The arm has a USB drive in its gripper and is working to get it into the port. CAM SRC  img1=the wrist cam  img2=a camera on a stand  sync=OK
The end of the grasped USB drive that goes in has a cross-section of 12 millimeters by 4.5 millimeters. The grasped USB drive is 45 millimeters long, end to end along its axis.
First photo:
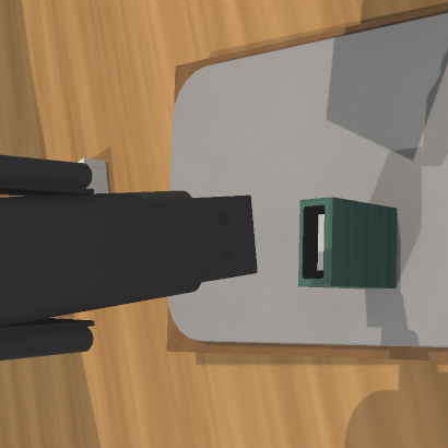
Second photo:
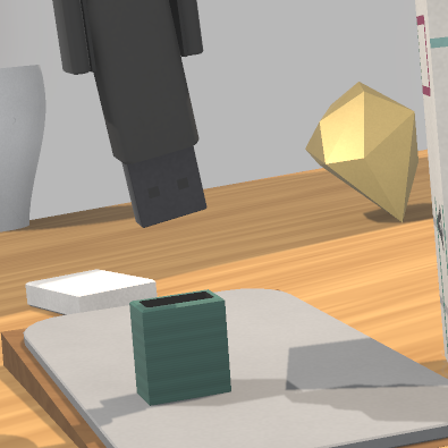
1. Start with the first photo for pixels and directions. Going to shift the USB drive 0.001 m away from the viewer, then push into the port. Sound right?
Not yet. Tilt the USB drive's back end 9.2° toward the top of the picture and 4.9° away from the viewer, pivoting on its tip. Then make that move, and guide it straight in.

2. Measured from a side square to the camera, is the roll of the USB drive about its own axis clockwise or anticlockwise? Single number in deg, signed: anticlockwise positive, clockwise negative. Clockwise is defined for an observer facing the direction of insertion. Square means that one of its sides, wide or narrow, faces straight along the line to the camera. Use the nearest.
-3.7
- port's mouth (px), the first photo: (313, 242)
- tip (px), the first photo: (244, 234)
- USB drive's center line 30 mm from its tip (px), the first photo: (52, 255)
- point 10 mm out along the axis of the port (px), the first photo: (267, 237)
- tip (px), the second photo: (171, 215)
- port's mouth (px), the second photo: (176, 299)
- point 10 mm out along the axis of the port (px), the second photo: (172, 244)
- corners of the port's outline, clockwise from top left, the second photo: (138, 301), (205, 291), (215, 297), (146, 308)
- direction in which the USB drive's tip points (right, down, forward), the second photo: [0.23, 0.94, 0.26]
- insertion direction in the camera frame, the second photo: [0.09, 0.98, 0.16]
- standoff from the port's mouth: 0.015 m
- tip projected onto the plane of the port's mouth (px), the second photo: (178, 300)
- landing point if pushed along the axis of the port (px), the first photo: (317, 242)

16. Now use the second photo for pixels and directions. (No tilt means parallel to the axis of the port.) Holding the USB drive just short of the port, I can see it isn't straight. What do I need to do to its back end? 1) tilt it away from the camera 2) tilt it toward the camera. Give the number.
1

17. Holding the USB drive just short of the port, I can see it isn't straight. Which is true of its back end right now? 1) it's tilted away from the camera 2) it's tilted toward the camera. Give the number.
2
